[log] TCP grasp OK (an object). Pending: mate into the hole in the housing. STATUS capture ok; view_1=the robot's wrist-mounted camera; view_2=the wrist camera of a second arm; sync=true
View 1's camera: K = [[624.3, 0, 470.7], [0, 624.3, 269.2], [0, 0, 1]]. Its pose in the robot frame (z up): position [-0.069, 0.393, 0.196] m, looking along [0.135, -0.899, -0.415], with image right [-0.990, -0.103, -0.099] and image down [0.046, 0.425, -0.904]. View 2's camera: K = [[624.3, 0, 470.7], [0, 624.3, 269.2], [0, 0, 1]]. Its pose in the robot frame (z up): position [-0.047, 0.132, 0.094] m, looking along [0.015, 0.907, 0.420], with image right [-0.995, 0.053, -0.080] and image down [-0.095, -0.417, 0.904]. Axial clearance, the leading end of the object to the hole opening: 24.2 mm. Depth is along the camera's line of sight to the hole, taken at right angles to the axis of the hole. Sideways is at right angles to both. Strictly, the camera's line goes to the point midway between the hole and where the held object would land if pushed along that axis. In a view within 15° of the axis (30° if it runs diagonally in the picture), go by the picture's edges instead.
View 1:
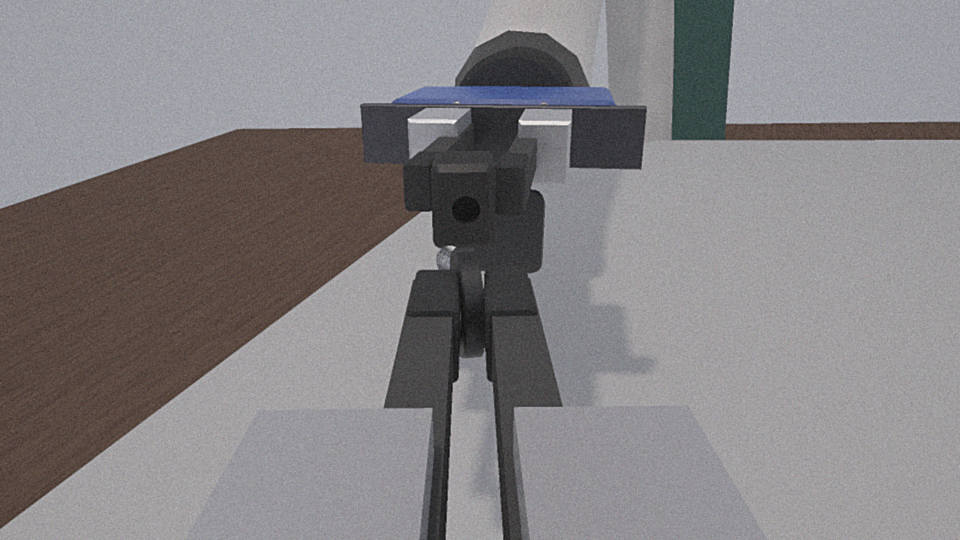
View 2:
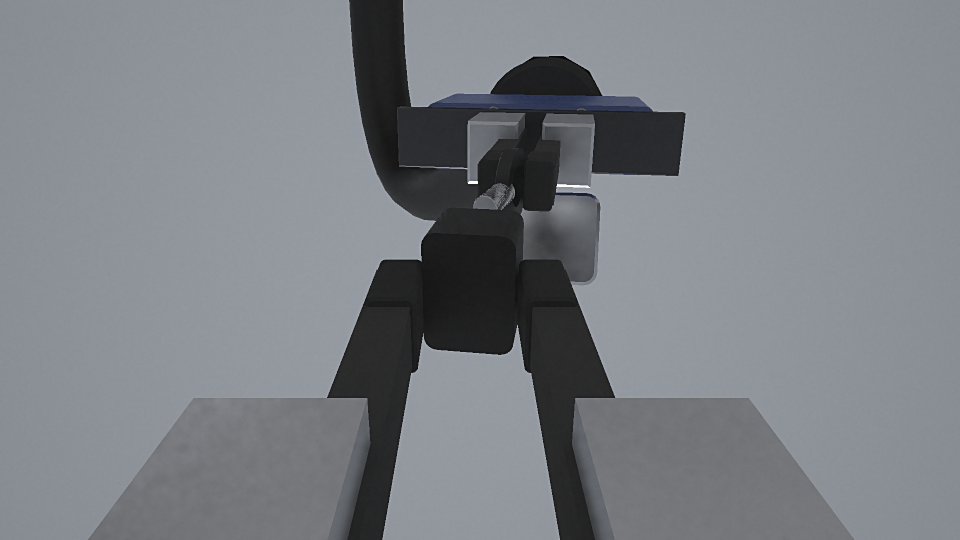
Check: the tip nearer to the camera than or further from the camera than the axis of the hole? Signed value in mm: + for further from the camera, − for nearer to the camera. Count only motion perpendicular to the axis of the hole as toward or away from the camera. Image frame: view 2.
-2.0
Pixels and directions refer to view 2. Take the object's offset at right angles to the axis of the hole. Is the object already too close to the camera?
Yes
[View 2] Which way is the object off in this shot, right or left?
It's off to the left.
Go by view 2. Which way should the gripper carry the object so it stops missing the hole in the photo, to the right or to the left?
It should carry it to the right.
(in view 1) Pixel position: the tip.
(449, 258)
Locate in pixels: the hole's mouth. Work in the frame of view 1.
(466, 210)
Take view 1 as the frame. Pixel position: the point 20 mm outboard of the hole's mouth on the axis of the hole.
(465, 235)
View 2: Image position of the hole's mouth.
(485, 259)
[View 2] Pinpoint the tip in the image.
(484, 208)
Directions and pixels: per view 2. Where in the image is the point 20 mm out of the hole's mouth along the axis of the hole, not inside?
(497, 229)
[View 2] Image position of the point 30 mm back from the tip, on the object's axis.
(517, 180)
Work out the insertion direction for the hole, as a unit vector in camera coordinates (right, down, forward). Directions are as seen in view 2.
[-0.16, 0.36, -0.92]
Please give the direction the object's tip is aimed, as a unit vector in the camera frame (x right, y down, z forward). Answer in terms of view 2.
[-0.32, 0.34, -0.88]
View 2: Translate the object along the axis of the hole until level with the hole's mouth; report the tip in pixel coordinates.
(467, 241)
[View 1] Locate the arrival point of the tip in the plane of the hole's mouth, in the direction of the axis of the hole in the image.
(451, 224)
